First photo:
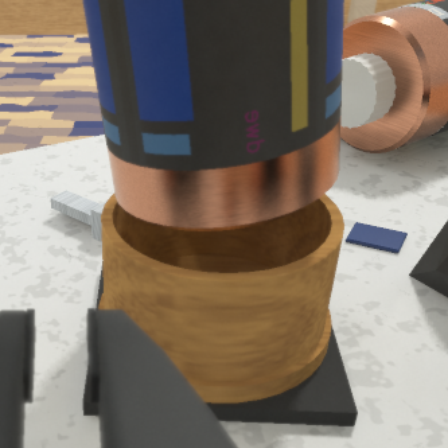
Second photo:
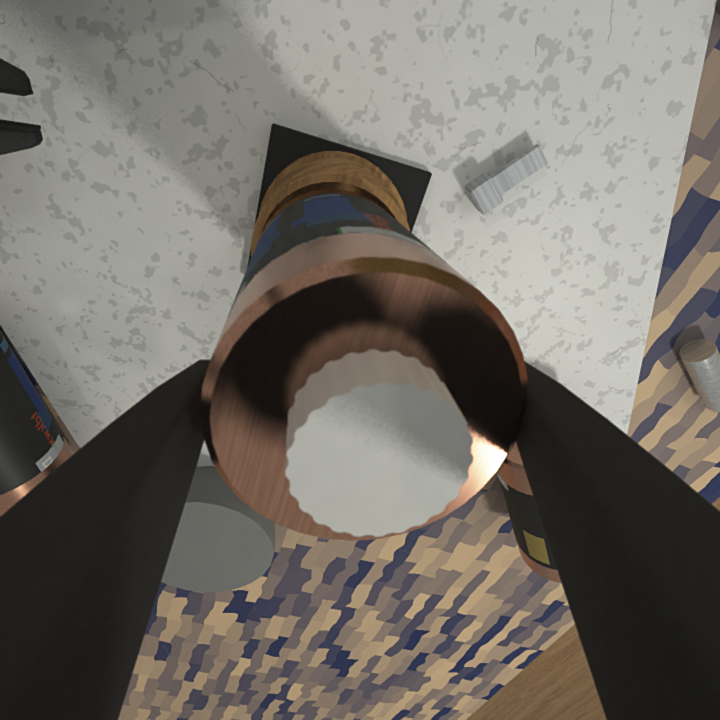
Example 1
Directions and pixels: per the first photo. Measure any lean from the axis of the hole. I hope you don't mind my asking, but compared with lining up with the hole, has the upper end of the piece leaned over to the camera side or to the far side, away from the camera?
Far side
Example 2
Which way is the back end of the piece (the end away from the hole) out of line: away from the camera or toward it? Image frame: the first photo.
Away from the camera
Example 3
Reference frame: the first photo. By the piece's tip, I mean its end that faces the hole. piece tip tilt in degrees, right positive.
8
